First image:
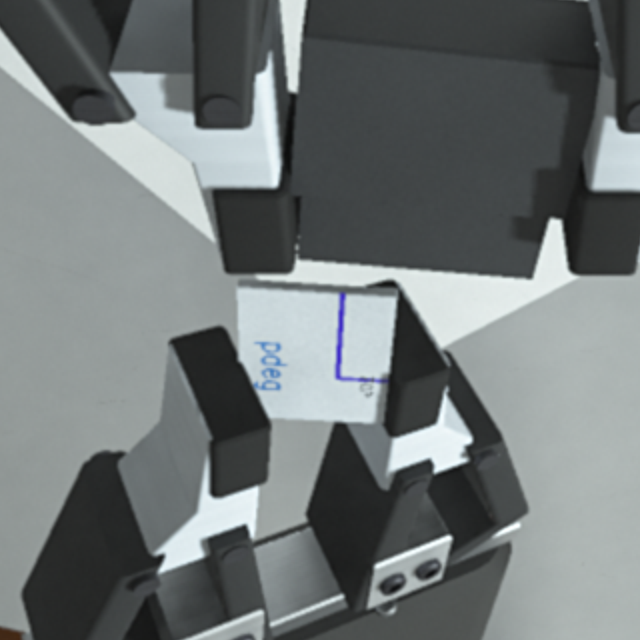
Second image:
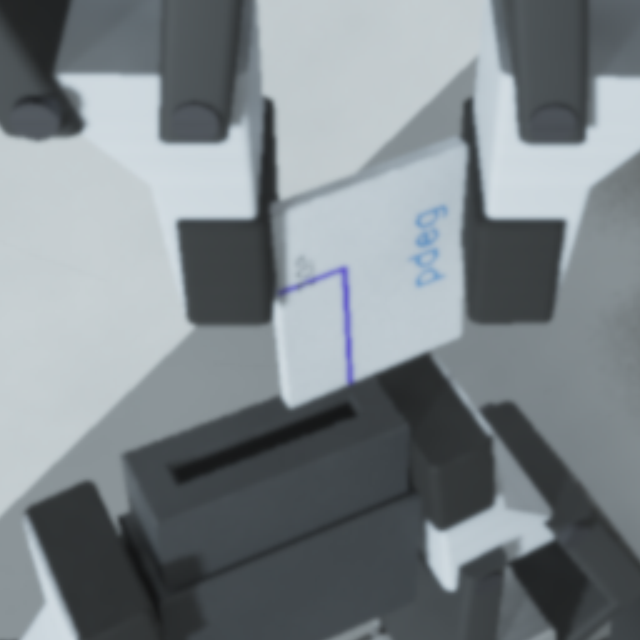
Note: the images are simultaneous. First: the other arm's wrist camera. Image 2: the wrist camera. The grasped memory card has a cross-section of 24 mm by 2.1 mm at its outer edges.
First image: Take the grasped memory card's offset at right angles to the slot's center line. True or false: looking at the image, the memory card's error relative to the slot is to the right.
False

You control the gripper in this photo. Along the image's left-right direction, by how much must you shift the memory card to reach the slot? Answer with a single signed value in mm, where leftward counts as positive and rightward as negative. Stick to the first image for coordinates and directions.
-14 mm

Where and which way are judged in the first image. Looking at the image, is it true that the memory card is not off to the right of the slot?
Yes

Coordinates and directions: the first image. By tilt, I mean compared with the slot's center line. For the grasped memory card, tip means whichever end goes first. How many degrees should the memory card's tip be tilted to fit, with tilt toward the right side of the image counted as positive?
2.3°

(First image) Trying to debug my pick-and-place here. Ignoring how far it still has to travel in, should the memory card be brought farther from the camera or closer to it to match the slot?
Farther

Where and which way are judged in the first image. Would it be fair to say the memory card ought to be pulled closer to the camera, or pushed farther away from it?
pushed
